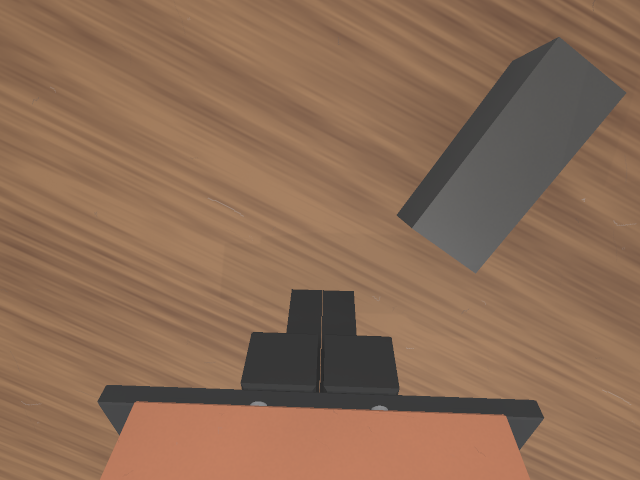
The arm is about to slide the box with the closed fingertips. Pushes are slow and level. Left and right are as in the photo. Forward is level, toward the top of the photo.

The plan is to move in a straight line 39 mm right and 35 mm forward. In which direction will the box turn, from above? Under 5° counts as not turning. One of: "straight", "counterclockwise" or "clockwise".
straight

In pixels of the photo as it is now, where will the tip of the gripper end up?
(424, 219)

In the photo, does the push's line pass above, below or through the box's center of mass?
Through it

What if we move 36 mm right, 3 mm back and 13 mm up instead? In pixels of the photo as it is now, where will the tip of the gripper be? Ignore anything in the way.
(417, 324)

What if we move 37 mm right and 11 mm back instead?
(411, 328)
